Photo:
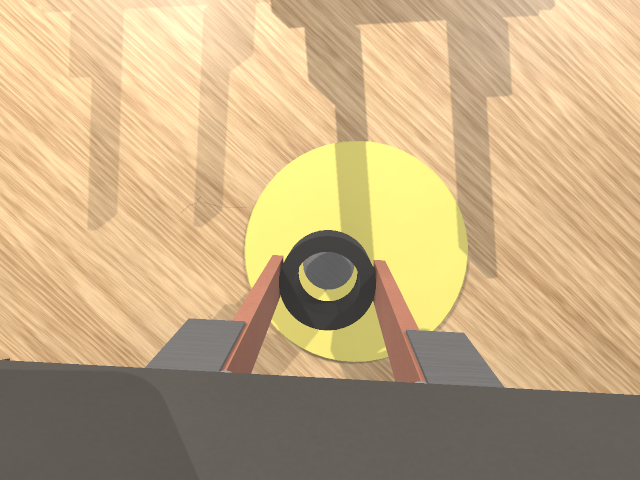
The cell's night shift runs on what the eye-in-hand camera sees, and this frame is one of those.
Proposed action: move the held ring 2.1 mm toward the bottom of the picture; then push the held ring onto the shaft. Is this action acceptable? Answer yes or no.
No. That move goes the wrong way. Swing the held ring's tail end 4° toward the top of the picture, pivoting on its leading end. Move the held ring 2.1 mm toward the top of the picture. Then push it straight on.

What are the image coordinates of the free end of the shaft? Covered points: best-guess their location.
[328, 265]

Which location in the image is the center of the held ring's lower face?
[327, 272]

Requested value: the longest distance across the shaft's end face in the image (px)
43 px

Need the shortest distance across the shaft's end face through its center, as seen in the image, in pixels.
43 px

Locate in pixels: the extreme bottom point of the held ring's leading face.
[327, 314]

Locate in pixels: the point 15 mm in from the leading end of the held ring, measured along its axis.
[327, 281]

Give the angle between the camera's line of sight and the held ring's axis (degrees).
14°

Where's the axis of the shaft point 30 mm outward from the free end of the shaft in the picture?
[328, 276]

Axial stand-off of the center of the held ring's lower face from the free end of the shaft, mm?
Can't tell exactly from nearly end-on: probably 4 to 24 mm. A side view would settle it.

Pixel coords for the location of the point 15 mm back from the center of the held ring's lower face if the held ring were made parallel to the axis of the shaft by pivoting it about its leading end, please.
[327, 279]

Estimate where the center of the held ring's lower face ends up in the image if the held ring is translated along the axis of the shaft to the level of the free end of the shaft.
[328, 269]

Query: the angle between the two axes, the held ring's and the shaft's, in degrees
4°
